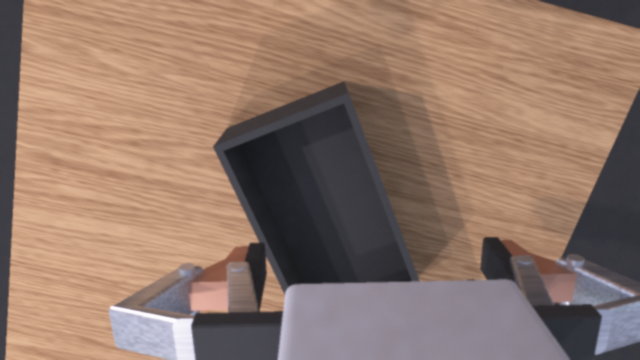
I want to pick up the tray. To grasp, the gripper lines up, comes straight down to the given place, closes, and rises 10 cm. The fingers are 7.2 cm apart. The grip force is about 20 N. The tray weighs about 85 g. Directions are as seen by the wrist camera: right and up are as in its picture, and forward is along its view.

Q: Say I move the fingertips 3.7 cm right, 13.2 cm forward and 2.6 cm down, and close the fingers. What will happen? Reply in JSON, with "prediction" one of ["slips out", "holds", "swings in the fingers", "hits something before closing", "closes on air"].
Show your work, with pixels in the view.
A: Open fingertips: (351, 266) and (471, 263)
Their height above the table: 2.4 cm
Way in: clear.
The fingers overlap it by 1.8 cm from their tips.
Width at the pads: 0.7 cm
Once gripped, the pads press on it head-on.
Weight: about 85 g
Center of mass: (328, 216), 5.6 cm horizontally from the middle of where it's gripped
The pads can hold that.
Answer: {"prediction": "holds"}

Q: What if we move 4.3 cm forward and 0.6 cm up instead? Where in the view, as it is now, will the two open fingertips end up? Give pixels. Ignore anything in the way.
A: (276, 228) and (447, 224)

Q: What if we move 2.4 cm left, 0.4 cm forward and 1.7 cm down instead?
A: (197, 306) and (407, 301)

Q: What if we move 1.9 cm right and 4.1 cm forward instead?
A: (321, 242) and (493, 238)

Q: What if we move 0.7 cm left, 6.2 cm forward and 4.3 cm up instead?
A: (264, 143) and (421, 140)

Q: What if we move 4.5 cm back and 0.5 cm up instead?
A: (246, 268) and (540, 261)

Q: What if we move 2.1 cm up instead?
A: (266, 195) and (480, 190)

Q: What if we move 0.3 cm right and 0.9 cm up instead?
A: (274, 231) and (489, 226)
